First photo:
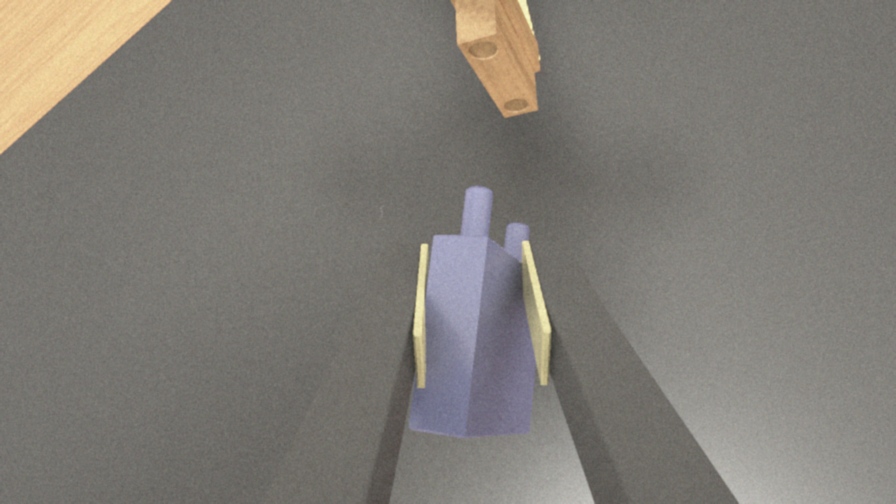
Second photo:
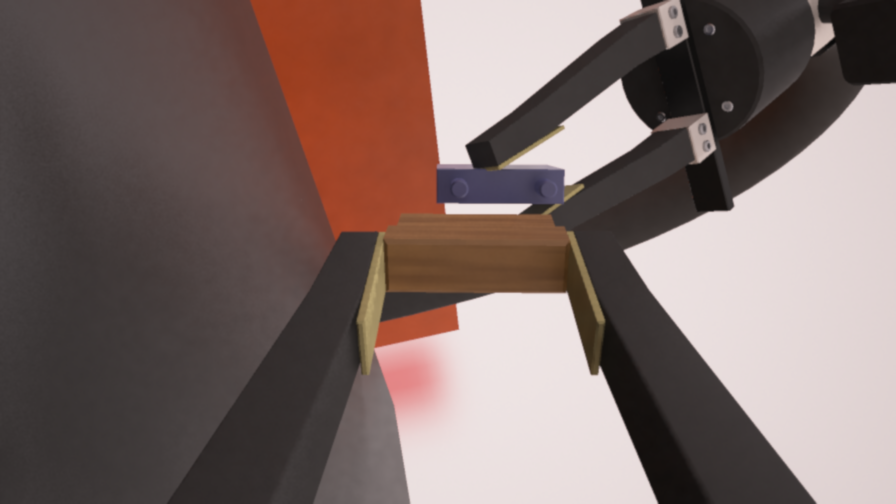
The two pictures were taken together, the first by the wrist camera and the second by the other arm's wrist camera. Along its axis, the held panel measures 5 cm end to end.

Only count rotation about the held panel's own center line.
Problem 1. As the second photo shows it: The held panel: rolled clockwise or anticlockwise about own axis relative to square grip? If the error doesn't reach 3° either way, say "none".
Clockwise

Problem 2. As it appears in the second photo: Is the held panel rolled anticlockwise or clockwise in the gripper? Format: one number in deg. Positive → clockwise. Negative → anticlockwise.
+21.8

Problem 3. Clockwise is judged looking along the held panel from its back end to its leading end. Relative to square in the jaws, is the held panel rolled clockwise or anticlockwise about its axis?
Anticlockwise
